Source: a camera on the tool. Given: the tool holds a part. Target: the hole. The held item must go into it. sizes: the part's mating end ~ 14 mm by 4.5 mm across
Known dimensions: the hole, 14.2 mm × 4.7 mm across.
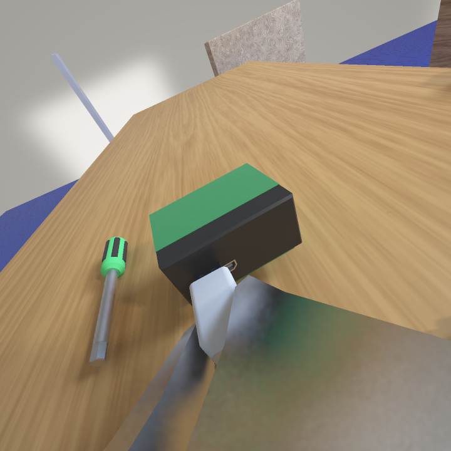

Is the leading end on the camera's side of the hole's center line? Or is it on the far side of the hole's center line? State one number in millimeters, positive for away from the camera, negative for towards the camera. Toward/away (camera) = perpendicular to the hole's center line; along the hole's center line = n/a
-5.7

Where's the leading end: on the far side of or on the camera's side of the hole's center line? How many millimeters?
camera's side, 5.7 mm

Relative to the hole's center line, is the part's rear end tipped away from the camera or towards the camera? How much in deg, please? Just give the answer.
towards, 11°

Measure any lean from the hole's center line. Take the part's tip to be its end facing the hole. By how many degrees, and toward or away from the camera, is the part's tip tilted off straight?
11 degrees, away from the camera.

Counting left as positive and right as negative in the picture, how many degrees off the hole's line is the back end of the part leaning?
3°

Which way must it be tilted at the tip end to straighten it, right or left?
left

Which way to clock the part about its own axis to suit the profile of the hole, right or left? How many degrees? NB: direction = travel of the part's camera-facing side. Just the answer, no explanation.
0°
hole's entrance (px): (223, 270)
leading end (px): (207, 271)
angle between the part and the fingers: 19°
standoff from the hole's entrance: 0.7 mm
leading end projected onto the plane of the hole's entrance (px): (207, 270)
